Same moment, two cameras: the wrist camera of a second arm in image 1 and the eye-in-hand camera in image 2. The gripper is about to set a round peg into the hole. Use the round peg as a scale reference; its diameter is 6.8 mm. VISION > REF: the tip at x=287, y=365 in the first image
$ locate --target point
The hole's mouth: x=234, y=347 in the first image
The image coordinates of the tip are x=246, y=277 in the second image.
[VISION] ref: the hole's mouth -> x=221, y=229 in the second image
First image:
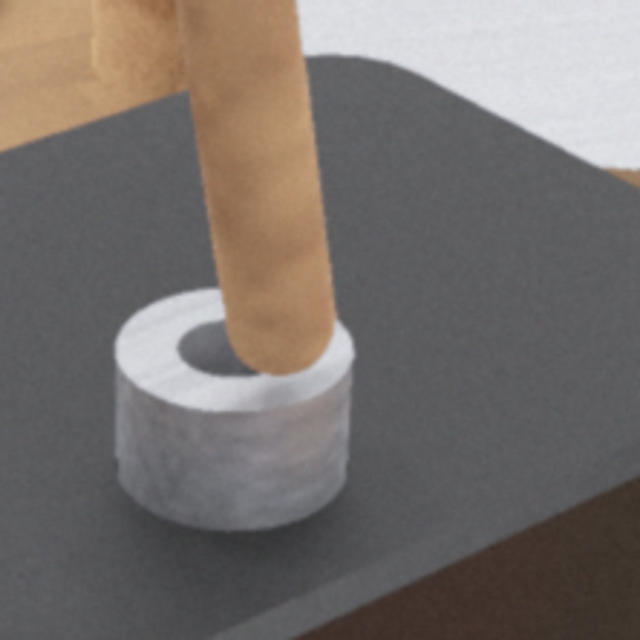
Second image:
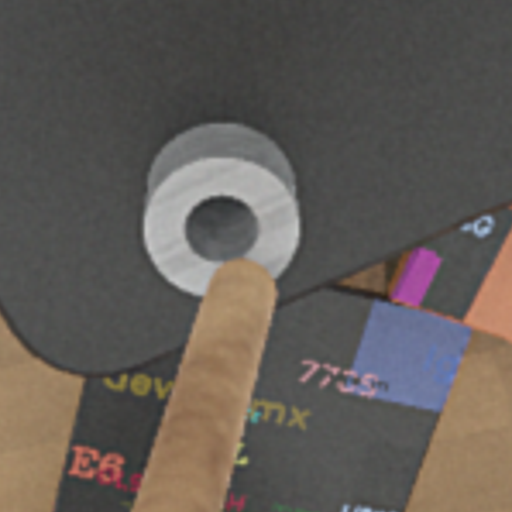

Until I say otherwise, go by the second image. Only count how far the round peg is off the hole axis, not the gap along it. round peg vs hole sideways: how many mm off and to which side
2.3 mm, right

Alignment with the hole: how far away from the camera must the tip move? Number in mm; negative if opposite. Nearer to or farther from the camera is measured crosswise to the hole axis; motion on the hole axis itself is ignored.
-4.7

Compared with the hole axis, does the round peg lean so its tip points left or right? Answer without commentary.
right

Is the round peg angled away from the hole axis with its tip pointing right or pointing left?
right
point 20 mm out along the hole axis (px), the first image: x=240, y=52
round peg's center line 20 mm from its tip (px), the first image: x=246, y=75
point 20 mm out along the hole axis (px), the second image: x=223, y=325
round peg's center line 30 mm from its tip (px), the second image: x=197, y=443
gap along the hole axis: 1.2 mm
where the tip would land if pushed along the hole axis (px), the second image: x=245, y=271
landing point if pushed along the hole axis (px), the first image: x=286, y=382
